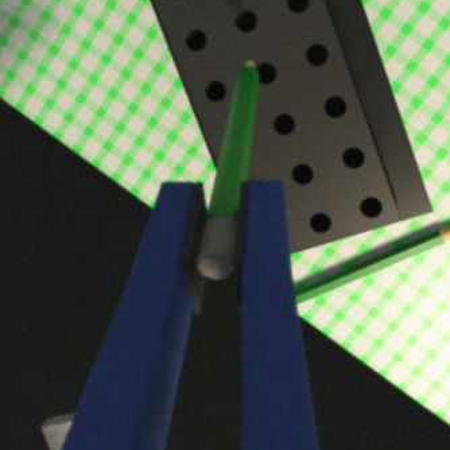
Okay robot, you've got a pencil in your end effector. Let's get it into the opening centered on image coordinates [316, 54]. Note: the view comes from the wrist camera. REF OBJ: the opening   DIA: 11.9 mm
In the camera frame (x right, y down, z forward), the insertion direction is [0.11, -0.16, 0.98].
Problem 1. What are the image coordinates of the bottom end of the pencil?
(251, 59)
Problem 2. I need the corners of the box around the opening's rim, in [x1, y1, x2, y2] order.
[305, 43, 327, 66]
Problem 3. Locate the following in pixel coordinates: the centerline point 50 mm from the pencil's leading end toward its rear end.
(243, 102)
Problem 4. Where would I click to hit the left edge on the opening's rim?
(305, 54)
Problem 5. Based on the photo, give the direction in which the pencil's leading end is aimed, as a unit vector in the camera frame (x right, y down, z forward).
[-0.02, -0.43, 0.90]
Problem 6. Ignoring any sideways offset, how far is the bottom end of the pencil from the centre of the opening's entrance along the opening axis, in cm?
Unclear when looking along the axis: about 0.90 to 3.80 cm. A look from the side would settle it.
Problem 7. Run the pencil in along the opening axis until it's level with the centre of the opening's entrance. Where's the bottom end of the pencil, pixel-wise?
(260, 56)
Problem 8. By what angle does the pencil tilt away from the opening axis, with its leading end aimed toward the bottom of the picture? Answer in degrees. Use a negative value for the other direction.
-16.4
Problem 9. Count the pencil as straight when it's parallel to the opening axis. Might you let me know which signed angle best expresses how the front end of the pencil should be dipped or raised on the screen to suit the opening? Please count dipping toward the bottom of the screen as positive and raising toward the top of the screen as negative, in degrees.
+16.4°
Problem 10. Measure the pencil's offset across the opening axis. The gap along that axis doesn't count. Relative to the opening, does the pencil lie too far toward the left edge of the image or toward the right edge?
It lies too far toward the left edge.
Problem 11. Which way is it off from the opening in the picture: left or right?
Left
